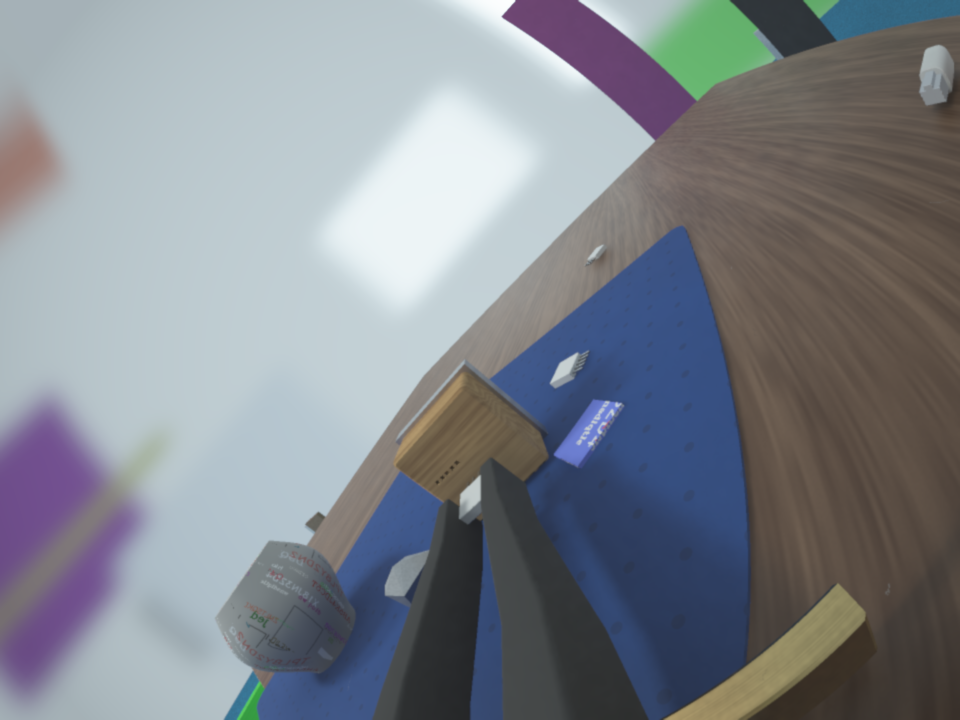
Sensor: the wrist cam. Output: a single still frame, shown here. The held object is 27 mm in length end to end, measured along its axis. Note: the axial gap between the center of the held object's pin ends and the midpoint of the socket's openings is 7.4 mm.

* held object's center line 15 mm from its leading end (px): (479, 490)
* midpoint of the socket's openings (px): (447, 473)
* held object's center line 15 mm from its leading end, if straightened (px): (479, 490)
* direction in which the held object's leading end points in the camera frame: [-0.01, -0.24, 0.97]
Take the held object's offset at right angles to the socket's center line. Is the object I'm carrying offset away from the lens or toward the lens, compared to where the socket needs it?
It's offset toward the lens.
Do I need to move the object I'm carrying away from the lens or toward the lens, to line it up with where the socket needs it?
I need to move it away from the lens.
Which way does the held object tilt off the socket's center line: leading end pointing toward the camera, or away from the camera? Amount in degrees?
0°
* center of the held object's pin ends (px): (478, 472)
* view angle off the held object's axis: 30°
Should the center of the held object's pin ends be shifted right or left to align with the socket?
left
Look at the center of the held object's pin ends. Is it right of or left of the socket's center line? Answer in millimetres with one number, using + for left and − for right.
-14.0
